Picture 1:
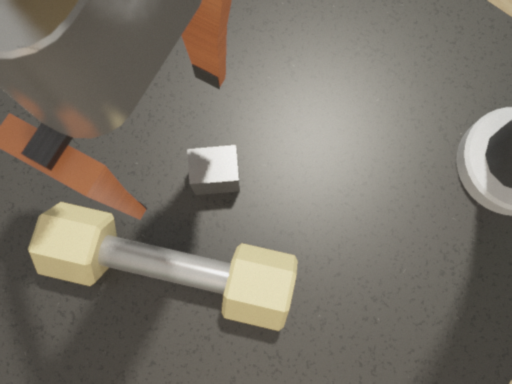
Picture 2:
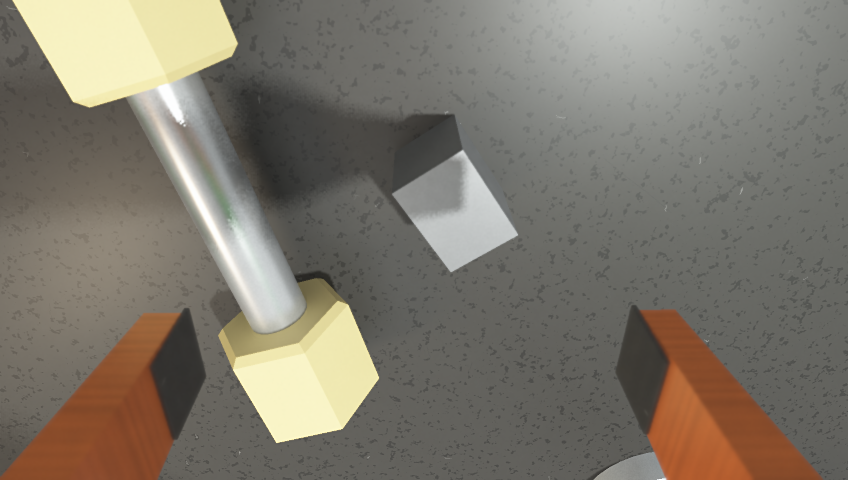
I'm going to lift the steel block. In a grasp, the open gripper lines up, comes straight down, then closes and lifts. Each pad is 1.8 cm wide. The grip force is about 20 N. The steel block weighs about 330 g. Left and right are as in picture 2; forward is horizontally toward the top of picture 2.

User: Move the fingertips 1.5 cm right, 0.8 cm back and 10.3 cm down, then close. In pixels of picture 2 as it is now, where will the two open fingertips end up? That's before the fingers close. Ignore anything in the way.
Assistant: [335, 177] and [566, 177]

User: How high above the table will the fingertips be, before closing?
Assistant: 1.7 cm

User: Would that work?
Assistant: Yes.

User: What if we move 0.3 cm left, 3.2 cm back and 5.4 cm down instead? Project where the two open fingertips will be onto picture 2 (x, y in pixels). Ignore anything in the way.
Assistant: [265, 310] and [537, 308]

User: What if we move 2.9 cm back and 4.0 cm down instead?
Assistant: [264, 329] and [560, 327]

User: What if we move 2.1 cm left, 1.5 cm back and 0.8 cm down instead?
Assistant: [131, 373] and [509, 369]
